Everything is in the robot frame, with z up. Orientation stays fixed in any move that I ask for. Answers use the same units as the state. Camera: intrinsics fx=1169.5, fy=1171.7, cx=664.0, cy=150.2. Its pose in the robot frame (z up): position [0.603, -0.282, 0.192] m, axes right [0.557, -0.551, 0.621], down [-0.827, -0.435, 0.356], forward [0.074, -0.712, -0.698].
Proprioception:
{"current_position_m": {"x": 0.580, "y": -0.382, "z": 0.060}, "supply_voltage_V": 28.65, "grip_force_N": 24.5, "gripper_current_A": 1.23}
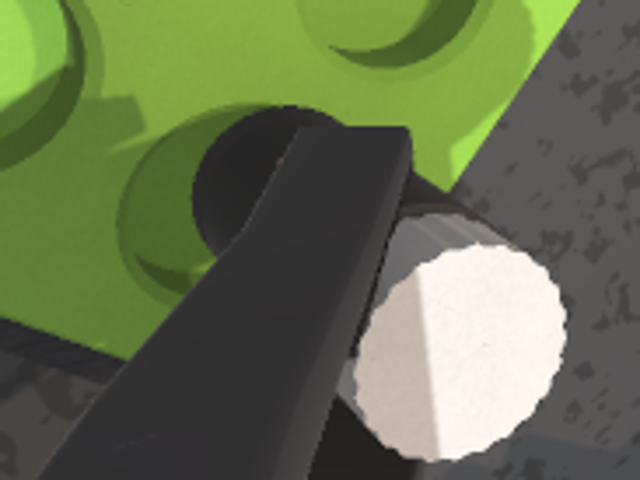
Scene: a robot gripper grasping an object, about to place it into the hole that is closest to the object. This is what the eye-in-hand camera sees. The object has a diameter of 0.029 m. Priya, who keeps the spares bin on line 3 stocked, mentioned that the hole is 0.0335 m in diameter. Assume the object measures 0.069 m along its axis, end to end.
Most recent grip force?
24.5 N
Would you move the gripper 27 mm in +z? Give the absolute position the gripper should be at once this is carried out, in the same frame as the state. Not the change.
{"x": 0.580, "y": -0.382, "z": 0.087}
